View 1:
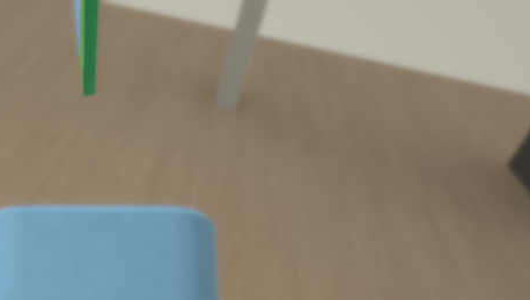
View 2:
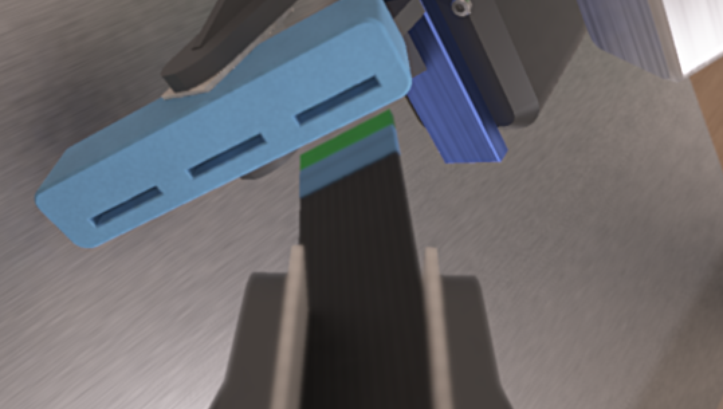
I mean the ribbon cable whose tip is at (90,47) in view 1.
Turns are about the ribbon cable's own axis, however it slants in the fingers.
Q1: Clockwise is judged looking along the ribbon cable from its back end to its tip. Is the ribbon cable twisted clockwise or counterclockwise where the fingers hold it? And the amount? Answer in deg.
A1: 30° counterclockwise
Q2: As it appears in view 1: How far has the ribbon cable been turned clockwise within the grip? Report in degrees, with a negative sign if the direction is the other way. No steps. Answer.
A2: +30
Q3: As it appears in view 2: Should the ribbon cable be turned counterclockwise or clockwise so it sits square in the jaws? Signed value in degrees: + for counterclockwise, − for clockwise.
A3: -30
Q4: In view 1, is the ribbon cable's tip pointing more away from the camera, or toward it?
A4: toward
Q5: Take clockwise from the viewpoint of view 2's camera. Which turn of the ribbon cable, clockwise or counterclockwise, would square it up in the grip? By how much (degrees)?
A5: 30° clockwise
